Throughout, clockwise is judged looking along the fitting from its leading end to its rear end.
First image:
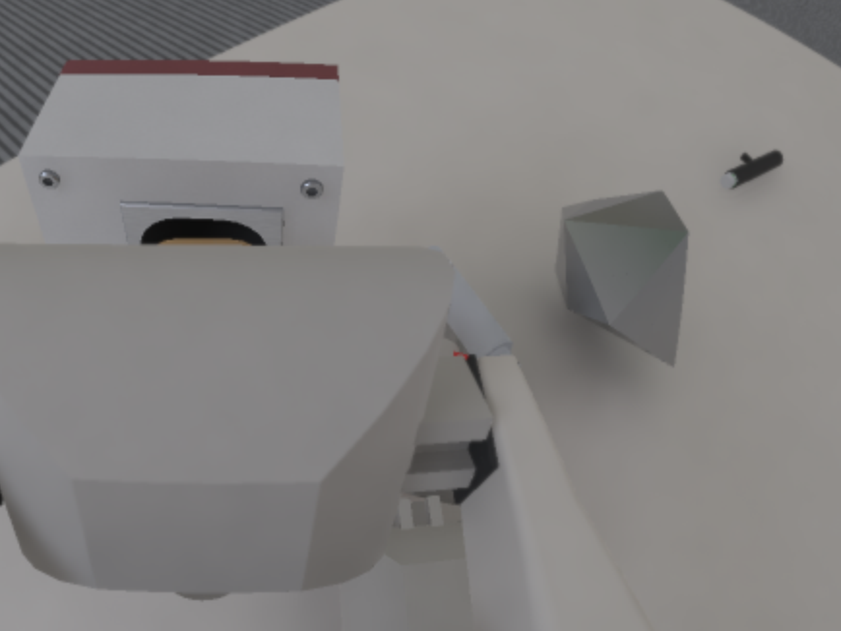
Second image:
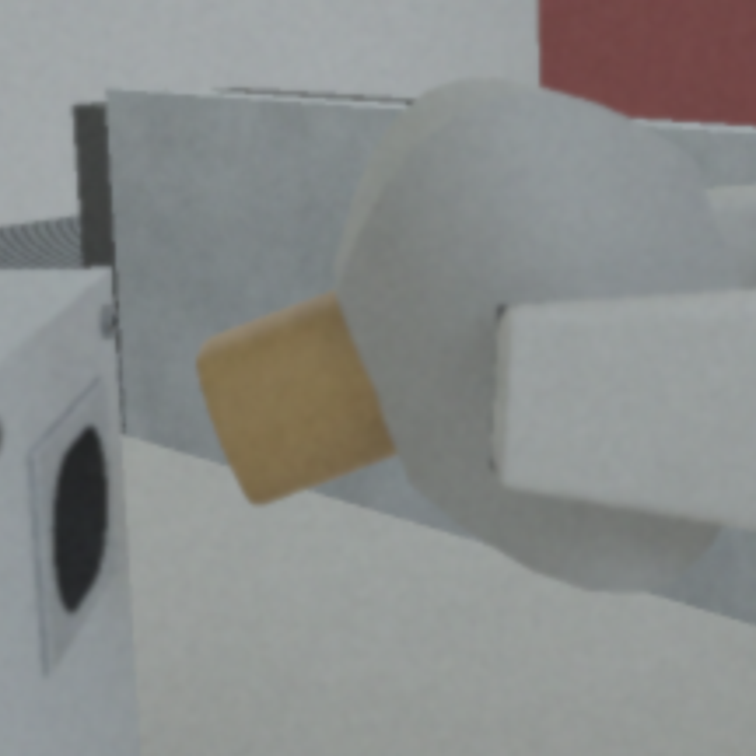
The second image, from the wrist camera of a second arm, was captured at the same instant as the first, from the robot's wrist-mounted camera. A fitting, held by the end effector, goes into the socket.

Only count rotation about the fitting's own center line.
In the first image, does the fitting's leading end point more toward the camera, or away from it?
away

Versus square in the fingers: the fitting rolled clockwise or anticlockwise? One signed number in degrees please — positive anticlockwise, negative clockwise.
1.0
